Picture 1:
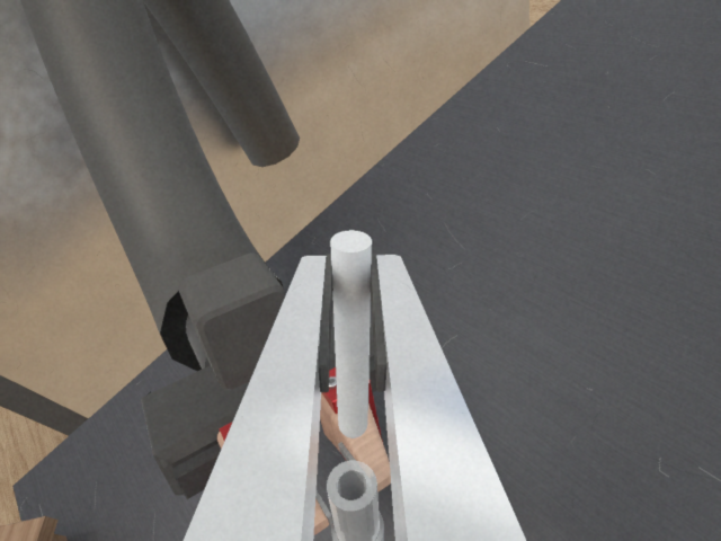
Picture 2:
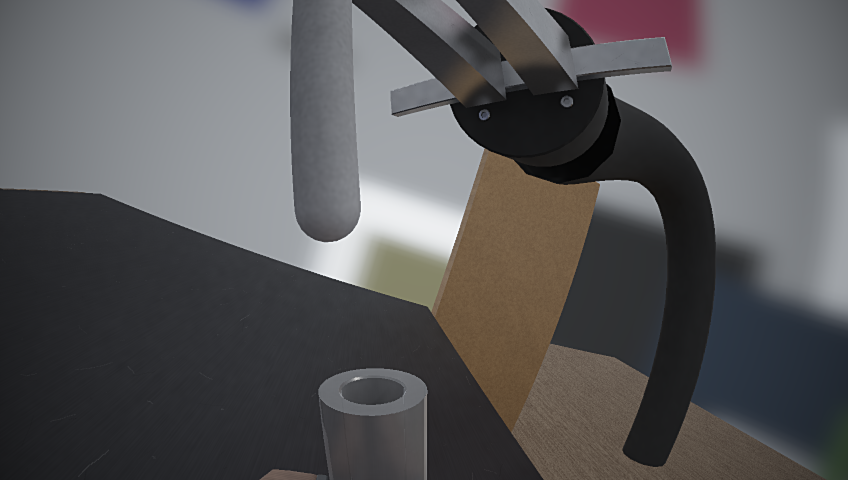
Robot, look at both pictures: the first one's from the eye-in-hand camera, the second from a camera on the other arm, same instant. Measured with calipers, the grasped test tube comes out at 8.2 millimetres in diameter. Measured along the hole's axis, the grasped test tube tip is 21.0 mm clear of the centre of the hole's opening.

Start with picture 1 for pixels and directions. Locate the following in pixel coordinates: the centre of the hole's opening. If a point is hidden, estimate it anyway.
(351, 484)
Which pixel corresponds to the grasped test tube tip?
(353, 431)
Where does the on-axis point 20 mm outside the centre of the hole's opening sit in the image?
(347, 450)
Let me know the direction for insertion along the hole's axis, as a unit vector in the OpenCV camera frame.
[0.05, 0.77, 0.63]
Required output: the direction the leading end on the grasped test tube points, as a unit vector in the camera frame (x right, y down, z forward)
[0.00, 0.81, 0.58]
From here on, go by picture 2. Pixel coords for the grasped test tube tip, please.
(330, 241)
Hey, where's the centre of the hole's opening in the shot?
(372, 388)
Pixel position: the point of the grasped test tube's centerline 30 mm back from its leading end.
(321, 20)
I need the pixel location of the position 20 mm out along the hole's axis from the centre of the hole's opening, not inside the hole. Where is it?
(368, 248)
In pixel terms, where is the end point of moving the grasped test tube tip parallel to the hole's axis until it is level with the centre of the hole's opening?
(338, 398)
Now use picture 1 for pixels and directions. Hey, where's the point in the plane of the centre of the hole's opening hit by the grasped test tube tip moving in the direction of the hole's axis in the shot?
(357, 467)
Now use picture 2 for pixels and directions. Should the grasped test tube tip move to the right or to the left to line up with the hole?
Right
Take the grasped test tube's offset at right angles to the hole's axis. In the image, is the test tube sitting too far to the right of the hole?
No
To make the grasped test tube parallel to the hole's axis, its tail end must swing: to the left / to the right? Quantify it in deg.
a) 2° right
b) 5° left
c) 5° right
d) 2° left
c
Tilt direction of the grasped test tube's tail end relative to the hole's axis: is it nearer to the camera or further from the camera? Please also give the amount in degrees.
0°
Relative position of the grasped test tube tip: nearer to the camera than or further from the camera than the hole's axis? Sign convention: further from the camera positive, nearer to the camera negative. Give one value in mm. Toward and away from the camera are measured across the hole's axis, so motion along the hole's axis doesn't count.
-3
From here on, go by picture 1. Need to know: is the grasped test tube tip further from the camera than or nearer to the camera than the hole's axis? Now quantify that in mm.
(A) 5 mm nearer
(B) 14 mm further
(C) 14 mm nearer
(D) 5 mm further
D
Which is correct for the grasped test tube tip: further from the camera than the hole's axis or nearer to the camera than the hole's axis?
Further
